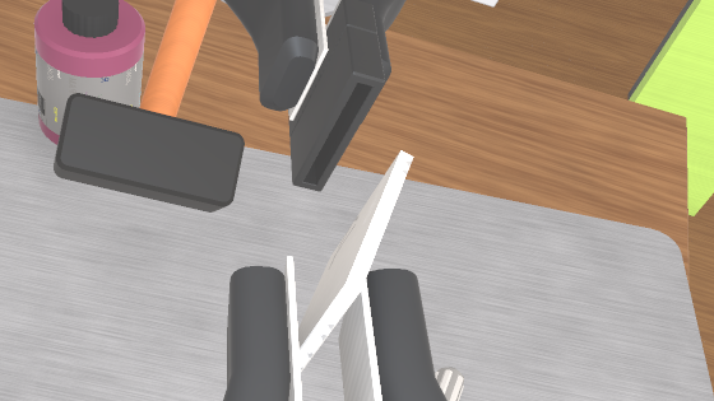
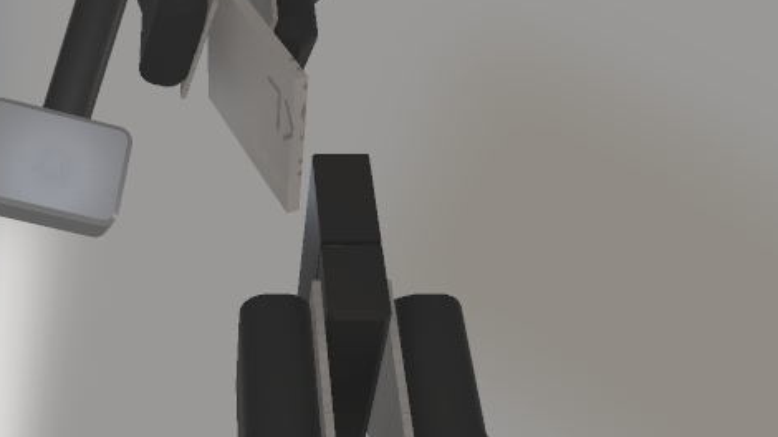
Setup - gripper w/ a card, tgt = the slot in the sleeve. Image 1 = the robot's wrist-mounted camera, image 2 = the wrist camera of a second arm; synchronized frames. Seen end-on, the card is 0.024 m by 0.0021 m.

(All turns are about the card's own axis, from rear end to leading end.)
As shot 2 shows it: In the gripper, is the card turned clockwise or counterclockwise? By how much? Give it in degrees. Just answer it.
counterclockwise, 19°
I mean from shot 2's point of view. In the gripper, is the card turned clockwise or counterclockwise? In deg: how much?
counterclockwise, 19°
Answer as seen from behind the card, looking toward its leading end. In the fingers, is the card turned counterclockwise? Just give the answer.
no
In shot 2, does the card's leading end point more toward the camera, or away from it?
toward
